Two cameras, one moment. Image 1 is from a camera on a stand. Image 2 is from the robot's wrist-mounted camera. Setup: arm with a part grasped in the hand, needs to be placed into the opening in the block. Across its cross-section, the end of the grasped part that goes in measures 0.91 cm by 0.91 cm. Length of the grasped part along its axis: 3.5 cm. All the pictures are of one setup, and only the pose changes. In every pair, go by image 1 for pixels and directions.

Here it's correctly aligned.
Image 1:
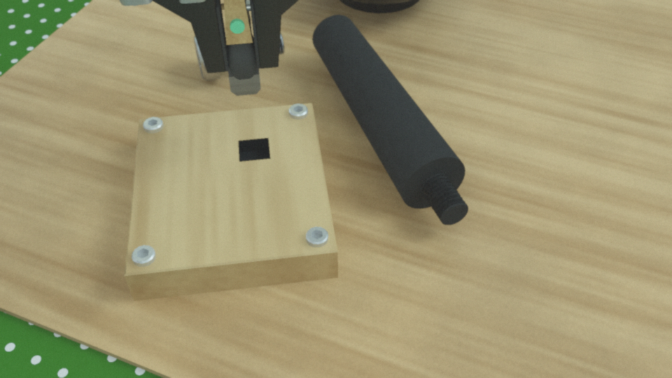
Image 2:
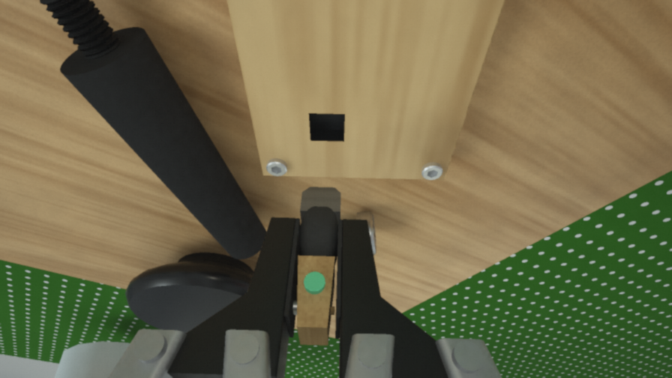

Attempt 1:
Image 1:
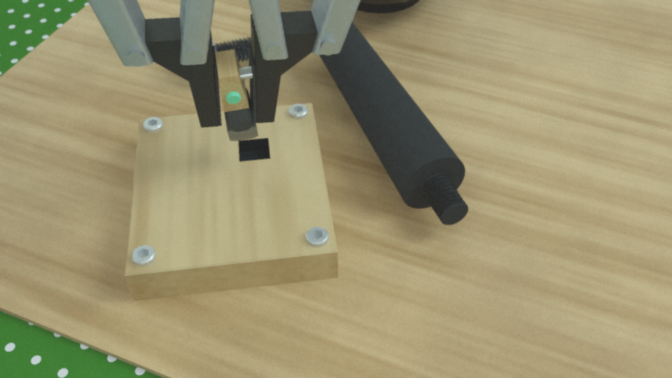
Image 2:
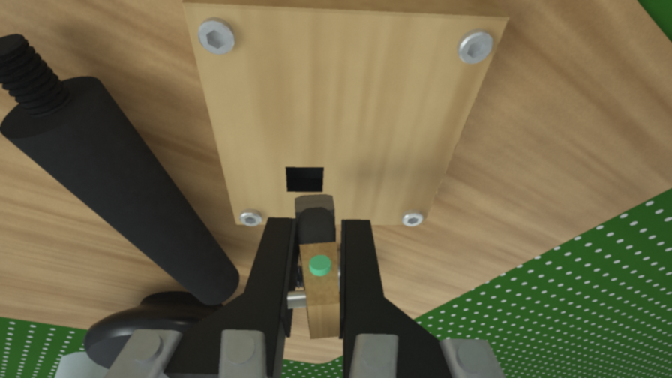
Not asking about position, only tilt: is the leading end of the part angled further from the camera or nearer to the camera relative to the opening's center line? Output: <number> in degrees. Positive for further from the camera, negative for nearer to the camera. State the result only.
14
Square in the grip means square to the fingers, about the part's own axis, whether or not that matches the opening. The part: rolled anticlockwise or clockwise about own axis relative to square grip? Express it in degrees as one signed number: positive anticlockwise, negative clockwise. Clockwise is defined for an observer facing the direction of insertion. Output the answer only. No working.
1
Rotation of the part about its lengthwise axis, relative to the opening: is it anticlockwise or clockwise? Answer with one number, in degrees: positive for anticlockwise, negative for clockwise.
3
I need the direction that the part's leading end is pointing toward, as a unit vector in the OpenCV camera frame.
[0.02, 0.48, 0.88]

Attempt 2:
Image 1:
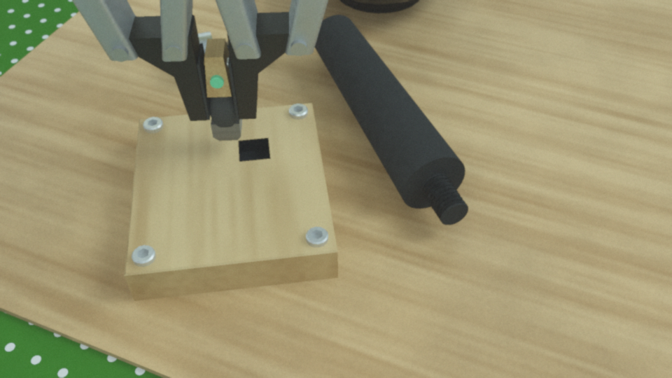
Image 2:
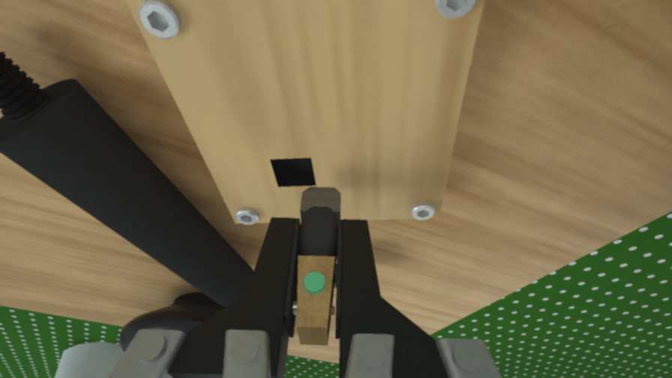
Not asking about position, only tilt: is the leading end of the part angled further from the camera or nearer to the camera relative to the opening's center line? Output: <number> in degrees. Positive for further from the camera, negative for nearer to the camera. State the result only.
0
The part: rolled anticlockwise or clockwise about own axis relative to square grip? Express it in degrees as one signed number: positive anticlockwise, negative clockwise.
0
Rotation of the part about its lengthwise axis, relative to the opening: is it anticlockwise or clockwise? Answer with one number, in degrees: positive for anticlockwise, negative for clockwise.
-5
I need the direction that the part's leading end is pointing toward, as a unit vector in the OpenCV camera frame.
[0.01, 0.68, 0.73]

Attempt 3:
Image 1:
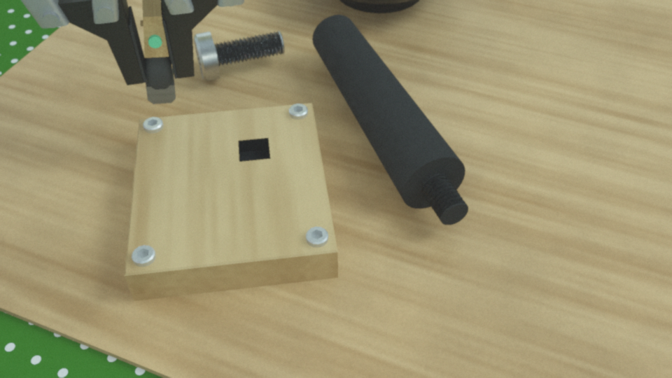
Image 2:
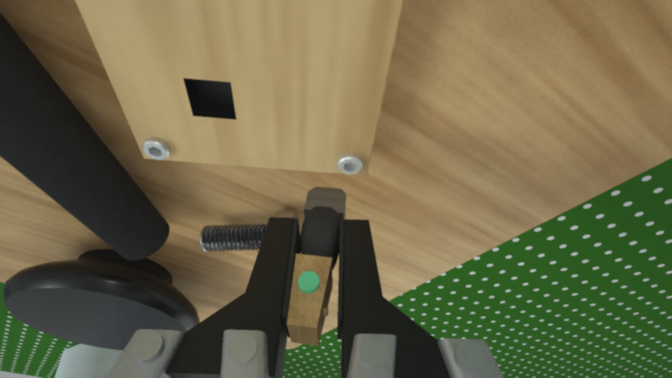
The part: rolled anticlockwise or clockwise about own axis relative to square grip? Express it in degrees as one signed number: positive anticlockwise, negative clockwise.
0
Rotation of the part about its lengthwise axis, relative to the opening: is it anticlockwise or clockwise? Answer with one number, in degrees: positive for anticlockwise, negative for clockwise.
5
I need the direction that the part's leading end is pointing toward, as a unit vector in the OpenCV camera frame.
[-0.09, 0.70, 0.71]
